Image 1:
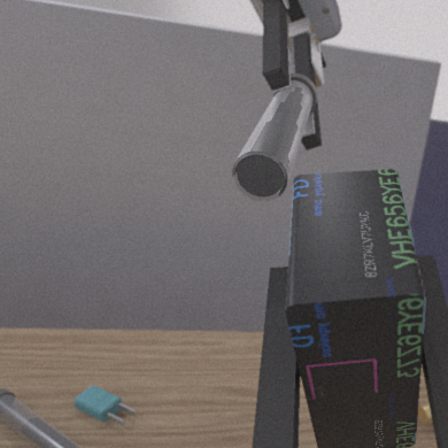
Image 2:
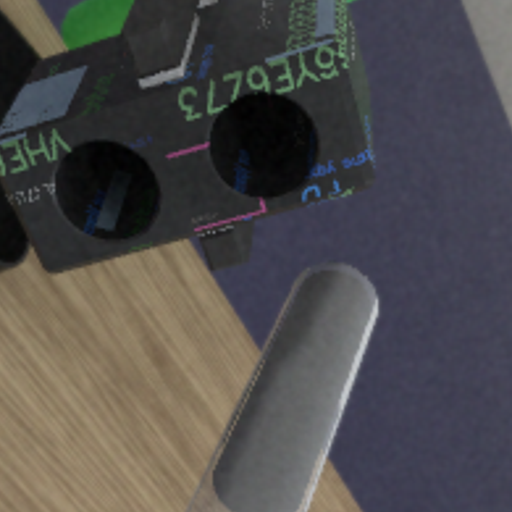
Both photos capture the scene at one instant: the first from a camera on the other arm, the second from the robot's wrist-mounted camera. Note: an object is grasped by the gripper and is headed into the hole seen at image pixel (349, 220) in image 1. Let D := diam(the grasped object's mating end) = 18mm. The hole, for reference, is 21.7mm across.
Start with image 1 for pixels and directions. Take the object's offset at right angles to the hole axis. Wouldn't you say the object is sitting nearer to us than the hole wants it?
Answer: Yes

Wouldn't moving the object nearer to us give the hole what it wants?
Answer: No

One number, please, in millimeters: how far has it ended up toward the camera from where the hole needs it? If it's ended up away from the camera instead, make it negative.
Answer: +3.3 mm

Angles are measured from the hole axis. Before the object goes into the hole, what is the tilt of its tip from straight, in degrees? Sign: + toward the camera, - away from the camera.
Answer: +11°

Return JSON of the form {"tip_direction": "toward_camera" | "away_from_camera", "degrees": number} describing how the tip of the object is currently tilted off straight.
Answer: {"tip_direction": "toward_camera", "degrees": 11}

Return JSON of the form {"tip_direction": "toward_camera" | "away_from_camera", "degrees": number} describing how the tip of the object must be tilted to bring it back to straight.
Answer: {"tip_direction": "away_from_camera", "degrees": 11}

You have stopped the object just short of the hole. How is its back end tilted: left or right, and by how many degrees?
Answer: Right, 5°

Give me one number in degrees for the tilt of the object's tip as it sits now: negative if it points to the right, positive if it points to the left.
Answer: +5°

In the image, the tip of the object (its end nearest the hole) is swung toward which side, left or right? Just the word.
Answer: left

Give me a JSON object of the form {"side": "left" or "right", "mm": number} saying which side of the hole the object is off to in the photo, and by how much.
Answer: {"side": "left", "mm": 28.9}

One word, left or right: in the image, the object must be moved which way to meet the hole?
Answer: right

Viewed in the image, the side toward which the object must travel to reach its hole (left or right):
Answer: Right
